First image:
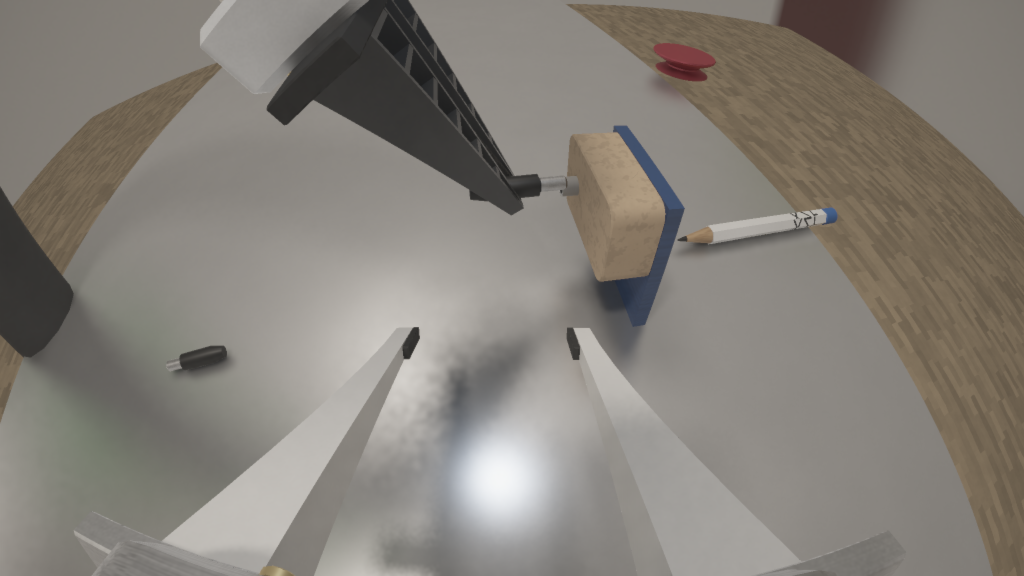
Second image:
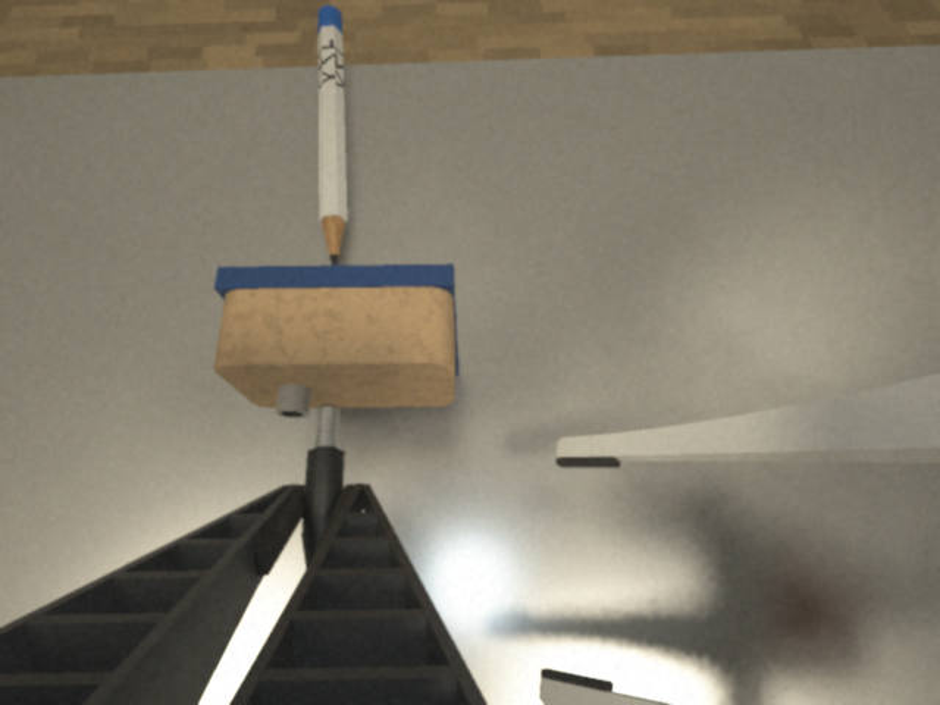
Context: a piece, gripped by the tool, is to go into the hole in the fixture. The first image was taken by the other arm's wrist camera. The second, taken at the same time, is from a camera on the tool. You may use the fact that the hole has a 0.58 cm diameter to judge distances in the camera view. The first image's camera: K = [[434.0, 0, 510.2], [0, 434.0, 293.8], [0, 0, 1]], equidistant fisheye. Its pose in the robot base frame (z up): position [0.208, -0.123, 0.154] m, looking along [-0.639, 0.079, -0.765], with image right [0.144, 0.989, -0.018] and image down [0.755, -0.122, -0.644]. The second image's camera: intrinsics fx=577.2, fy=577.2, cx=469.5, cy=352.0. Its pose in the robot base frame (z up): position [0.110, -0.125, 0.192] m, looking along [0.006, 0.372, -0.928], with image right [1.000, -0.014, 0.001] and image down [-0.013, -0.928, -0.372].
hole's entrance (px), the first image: [560, 186]
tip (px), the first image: [566, 182]
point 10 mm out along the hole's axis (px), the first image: [537, 188]
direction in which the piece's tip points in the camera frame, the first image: [0.99, -0.14, 0.10]
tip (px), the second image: [328, 406]
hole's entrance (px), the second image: [292, 413]
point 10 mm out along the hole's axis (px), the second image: [288, 452]
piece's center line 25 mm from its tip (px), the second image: [322, 513]
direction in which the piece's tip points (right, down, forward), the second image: [-0.04, -0.93, 0.38]
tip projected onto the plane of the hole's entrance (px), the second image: [329, 401]
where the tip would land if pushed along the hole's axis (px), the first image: [569, 182]

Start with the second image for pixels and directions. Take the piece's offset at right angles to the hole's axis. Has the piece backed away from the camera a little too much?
No

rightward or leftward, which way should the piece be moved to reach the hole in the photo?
leftward
